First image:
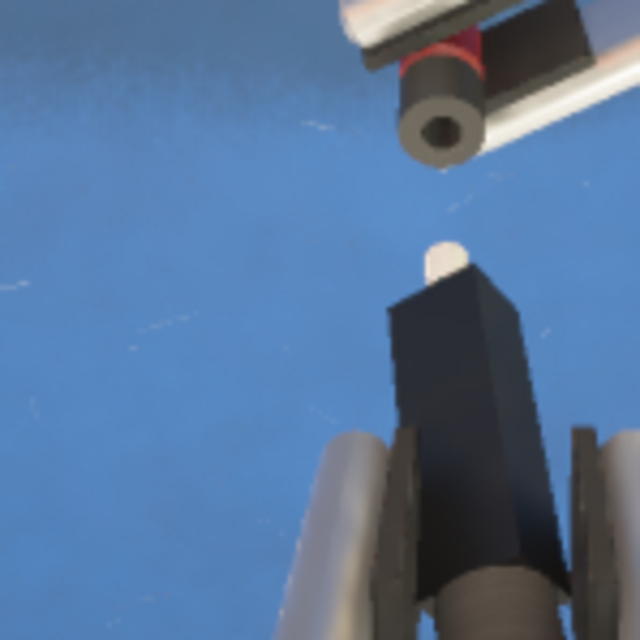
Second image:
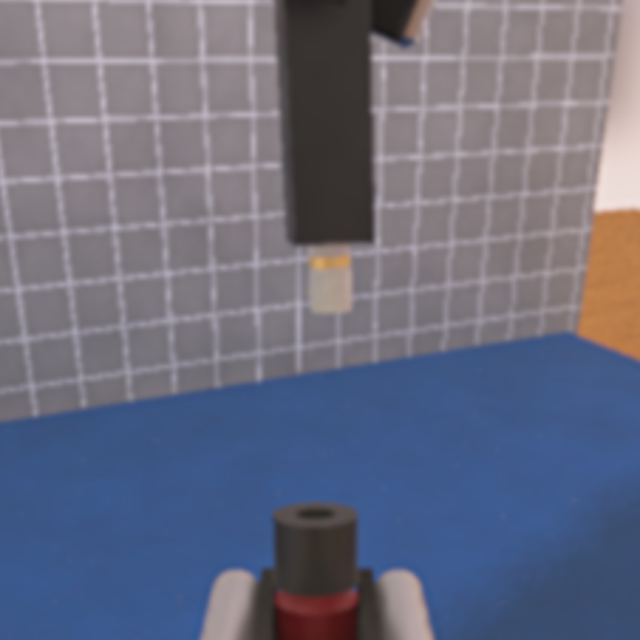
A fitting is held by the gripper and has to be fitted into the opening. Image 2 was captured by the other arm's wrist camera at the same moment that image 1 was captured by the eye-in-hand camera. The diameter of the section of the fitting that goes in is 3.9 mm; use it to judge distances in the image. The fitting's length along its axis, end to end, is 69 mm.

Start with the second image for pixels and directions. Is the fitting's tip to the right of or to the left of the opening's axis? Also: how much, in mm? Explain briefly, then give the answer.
Leading end at (331, 310), opening at (315, 513)
Gap along the axis ≈ 20.9 mm
Pushed straight in, it lands at (332, 516)
Its miss has a component of 17.5 px right
Scale that way ≈ 9.62 px/mm
Offset = 17.5 / 9.62 = 1.8 mm
Answer: 1.8 mm right

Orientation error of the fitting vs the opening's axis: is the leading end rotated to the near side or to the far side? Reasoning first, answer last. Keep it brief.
Leading end at (331, 310)
20 mm back along its center line: (323, 88)
If it were straight, that would be at (329, 89)
The difference has a component of 2.4 px to the near side
At about 1.73 px/mm, that's 2.4 / 1.73 = 1.4 mm
Its back end leans asin(1.4 / 20) = 4° that way, so its leading end points to the far side
Answer: far side

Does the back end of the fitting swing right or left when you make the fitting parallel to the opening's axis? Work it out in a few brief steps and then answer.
Leading end at (331, 310)
20 mm back along its center line: (323, 88)
If it were straight, that would be at (329, 89)
The difference has a component of 6.6 px left
At about 10.97 px/mm, that's 6.6 / 10.97 = 0.6 mm
Its back end leans asin(0.6 / 20) = 2° that way, so its leading end points right
Answer: right

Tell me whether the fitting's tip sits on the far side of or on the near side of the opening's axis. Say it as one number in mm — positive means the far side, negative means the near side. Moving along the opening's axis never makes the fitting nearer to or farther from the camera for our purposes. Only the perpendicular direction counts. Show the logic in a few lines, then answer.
The second image: leading end at (331, 310), opening at (315, 513)
The first image: leading end at (446, 258), opening at (442, 133)
Let g be the gap along the axis, d the offset away from the second image's camera, and s the offset to the right in the second image
s ≈ 1.8 mm
In the second image it looks 19.8 mm out along the axis: 0.96 g + 0.29 d = 19.8
In the first image it looks 0.0 mm across the axis (right is positive): -0.91 d - 0.41 s = 0.0
Solving: g = 20.9 mm, d = -0.8 mm
Answer: -0.8

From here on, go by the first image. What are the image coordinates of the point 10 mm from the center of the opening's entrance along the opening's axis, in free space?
(444, 196)

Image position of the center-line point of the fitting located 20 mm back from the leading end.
(470, 428)

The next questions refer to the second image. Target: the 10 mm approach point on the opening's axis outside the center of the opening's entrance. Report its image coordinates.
(314, 419)

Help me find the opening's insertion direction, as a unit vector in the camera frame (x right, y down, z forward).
[0.01, 0.97, 0.26]

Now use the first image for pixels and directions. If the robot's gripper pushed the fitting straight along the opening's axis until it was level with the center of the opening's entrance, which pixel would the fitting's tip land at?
(442, 117)
